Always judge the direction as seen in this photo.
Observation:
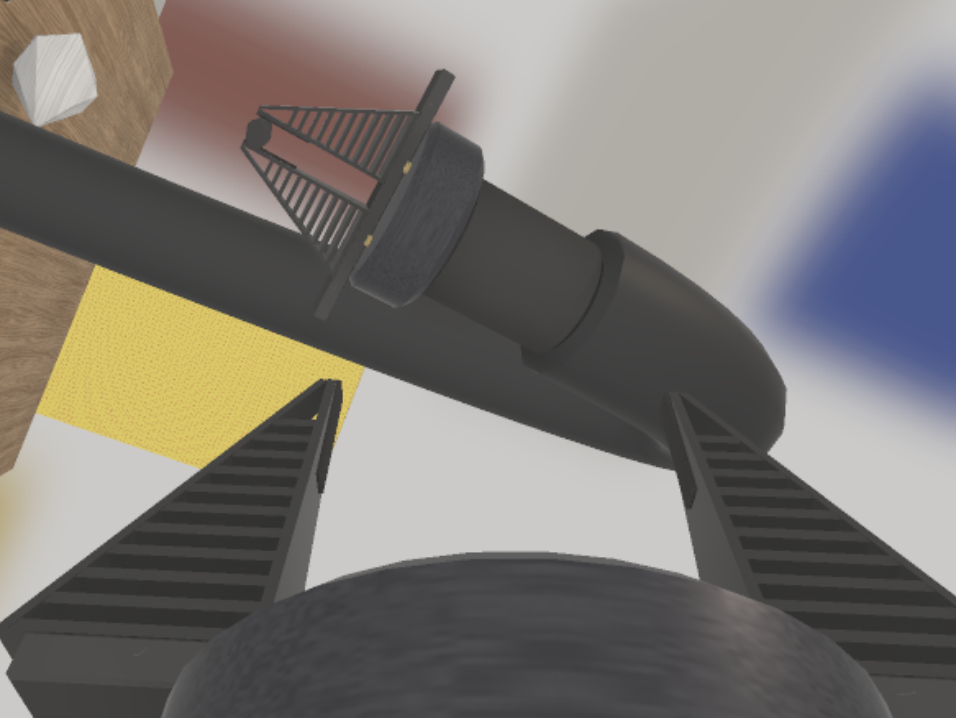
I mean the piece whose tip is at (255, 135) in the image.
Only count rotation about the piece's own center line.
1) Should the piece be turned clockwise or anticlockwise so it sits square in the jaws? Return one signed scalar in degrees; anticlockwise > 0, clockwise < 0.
-19
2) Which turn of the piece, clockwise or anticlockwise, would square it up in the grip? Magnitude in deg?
19° clockwise
